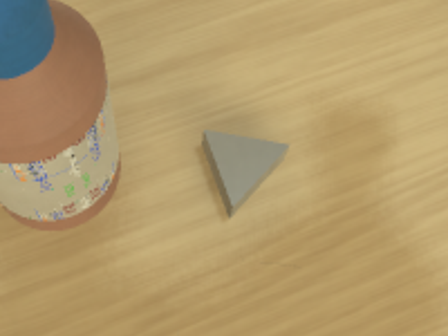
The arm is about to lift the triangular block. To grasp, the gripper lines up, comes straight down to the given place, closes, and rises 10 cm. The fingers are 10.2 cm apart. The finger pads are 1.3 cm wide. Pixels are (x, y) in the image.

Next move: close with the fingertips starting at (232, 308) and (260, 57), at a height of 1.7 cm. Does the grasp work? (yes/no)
no
